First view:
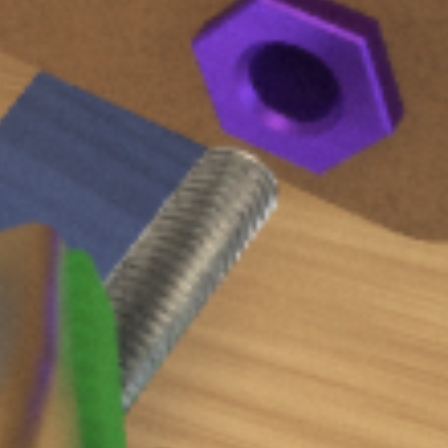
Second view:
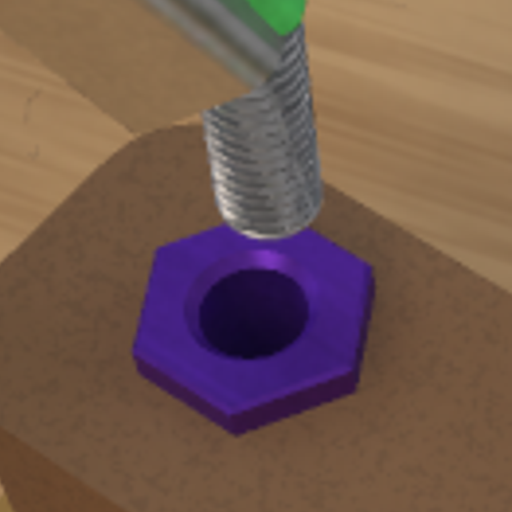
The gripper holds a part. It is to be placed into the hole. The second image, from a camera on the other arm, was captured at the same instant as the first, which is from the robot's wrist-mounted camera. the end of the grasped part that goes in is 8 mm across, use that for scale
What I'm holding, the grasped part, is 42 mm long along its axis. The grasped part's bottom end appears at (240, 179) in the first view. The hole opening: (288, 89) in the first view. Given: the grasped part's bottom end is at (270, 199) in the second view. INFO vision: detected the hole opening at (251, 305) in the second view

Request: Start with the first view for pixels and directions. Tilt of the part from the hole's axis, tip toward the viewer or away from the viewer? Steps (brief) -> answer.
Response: If it were straight, the part would be seen about 48° from end-on
It's seen about 50° from end-on
Its rear end leans 50 - 48 = 2° away from the viewer, so its tip points toward the viewer
Answer: Toward
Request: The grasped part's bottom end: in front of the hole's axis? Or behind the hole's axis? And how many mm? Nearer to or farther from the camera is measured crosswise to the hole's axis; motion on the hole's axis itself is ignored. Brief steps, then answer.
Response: The first view: tip at (240, 179), hole at (288, 89)
The second view: tip at (270, 199), hole at (251, 305)
Let g be the gap along the axis, d the offset away from the first view's camera, and s the offset to the right in the first view
s ≈ 0.9 mm
In the first view it looks 8.7 mm out along the axis: 0.71 g + 0.71 d = 8.7
In the second view it looks 3.2 mm across the axis (right is positive): 0.9 d - 0.44 s = 3.2
Solving: g = 8.3 mm, d = 4.0 mm
Answer: Behind, 4.0 mm
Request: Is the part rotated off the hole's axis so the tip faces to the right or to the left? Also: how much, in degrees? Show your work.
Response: Tip at (240, 179)
20 mm back along its center line: (127, 331)
If it were straight, that would be at (137, 332)
The difference has a component of 9.4 px to the left
At about 12.32 px/mm, that's 9.4 / 12.32 = 0.8 mm
Its rear end leans asin(0.8 / 20) = 2° that way, so its tip points to the right
Answer: Right, 2°
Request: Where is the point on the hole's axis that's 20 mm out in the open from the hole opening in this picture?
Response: (190, 235)
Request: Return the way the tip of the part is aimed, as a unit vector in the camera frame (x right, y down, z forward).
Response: [0.54, -0.66, 0.53]
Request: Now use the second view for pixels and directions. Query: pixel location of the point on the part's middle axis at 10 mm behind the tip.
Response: (257, 107)
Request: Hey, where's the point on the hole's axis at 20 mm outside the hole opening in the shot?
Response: (207, 126)
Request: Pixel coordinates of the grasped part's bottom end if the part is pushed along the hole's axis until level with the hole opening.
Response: (285, 270)
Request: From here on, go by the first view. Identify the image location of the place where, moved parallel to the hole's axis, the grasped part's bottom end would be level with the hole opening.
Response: (278, 121)
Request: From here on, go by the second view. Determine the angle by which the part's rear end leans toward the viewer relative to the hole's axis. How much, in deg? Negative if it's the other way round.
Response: 1
